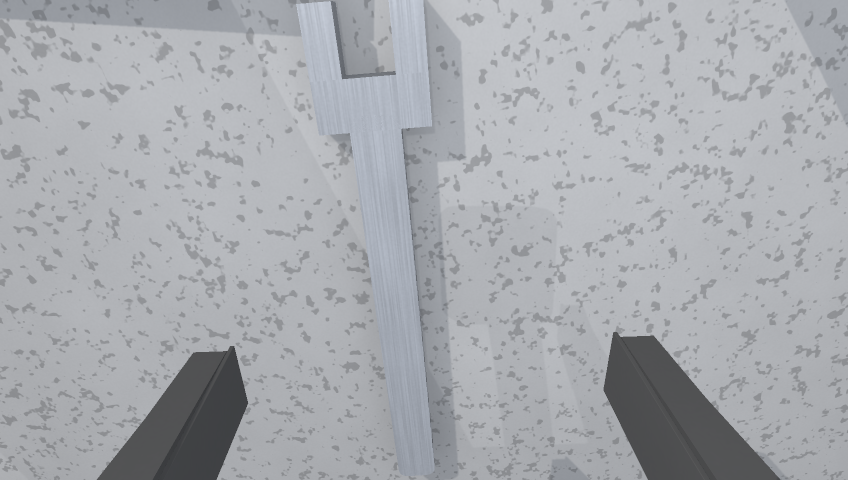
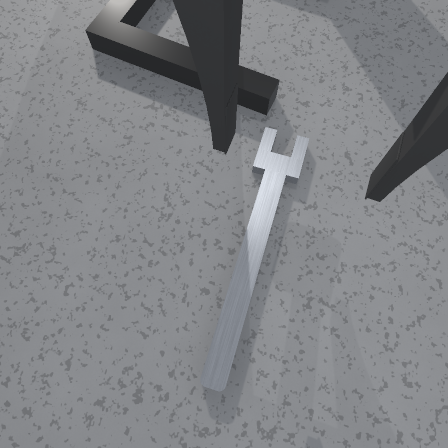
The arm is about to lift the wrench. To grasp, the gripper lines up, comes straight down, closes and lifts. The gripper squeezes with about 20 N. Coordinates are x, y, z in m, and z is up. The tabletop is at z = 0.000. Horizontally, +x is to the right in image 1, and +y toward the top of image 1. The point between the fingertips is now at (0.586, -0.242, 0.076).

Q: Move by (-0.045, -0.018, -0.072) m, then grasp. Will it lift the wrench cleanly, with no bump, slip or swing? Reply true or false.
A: false

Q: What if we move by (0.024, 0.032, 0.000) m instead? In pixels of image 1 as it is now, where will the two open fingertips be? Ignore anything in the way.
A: (356, 222) and (782, 207)

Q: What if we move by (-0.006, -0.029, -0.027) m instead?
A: (270, 390) and (533, 380)

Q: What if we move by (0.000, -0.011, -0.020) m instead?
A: (274, 355) and (571, 344)

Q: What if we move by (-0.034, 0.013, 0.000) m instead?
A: (40, 321) and (433, 307)
